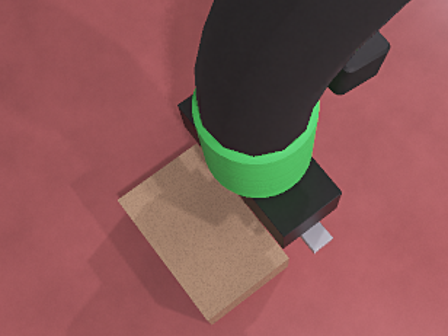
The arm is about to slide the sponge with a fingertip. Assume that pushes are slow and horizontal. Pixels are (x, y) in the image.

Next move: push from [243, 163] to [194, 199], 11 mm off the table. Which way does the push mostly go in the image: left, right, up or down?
left

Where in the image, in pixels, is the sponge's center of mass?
[204, 233]

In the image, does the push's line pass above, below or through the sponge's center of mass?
Above it

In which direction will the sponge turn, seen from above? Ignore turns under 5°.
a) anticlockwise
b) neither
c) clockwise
a
